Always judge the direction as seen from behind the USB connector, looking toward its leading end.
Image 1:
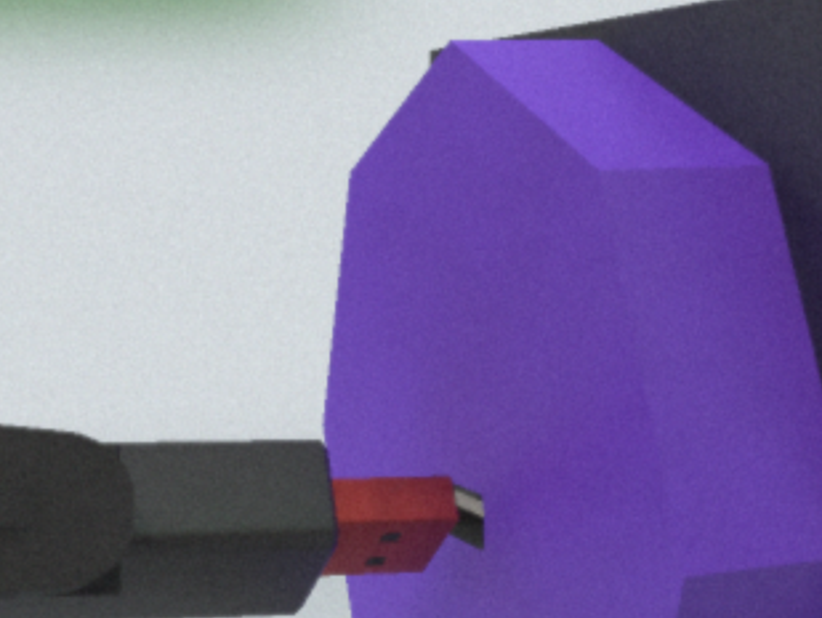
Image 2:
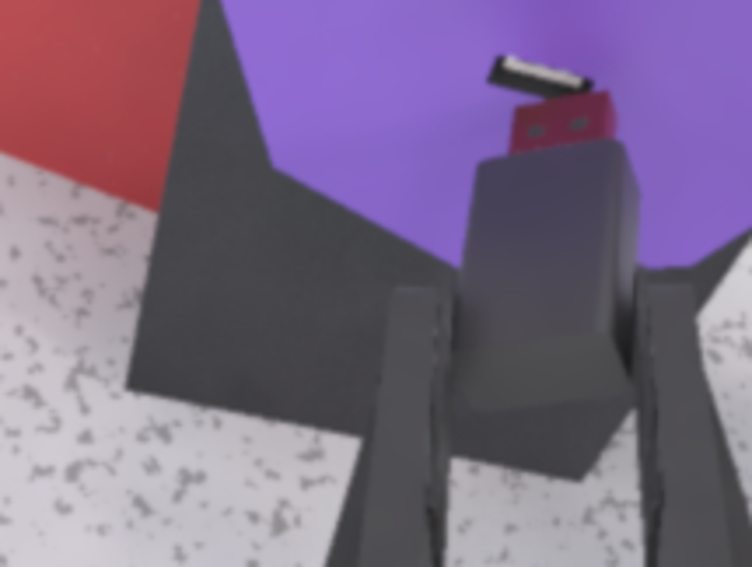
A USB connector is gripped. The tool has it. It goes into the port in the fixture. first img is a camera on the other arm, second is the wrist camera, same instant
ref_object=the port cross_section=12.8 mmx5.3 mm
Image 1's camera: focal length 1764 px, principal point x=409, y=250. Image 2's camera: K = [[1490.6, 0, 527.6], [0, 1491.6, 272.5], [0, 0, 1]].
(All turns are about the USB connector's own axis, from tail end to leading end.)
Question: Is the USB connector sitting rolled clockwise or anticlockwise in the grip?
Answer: Anticlockwise
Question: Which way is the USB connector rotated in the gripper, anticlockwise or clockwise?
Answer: Anticlockwise
